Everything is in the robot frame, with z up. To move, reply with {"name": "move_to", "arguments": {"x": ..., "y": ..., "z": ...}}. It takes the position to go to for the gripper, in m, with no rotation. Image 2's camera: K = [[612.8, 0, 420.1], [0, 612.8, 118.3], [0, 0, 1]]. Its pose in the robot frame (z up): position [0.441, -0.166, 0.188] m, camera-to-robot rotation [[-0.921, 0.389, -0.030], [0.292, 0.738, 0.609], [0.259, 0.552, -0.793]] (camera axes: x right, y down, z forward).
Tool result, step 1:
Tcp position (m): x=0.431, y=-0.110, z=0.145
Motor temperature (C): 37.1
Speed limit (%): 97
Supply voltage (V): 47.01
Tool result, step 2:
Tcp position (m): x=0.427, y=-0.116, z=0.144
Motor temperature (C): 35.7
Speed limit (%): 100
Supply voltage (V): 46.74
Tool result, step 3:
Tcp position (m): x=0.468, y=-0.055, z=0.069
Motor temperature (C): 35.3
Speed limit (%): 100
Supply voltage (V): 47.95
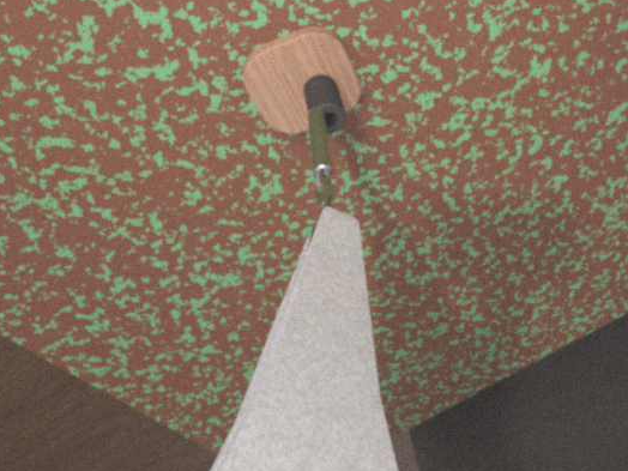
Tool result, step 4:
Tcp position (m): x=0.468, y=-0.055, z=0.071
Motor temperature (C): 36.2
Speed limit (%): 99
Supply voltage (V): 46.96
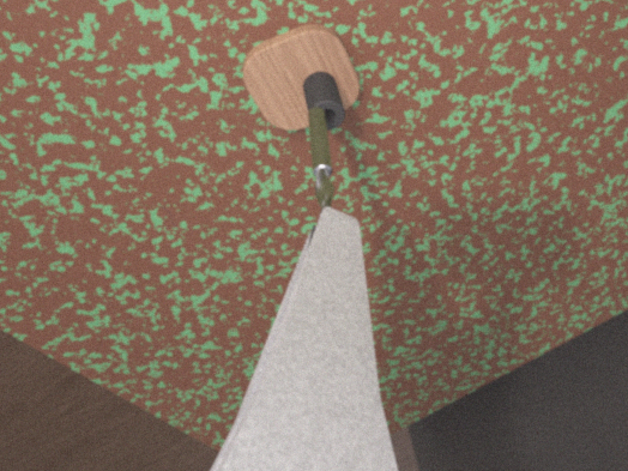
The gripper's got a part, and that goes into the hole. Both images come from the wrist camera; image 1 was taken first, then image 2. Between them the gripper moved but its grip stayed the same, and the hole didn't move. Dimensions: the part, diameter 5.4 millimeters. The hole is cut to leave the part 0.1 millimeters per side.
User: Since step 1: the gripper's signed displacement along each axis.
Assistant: x=0.037, y=0.055, z=-0.074

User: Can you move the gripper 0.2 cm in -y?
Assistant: {"name": "move_to", "arguments": {"x": 0.468, "y": -0.057, "z": 0.071}}
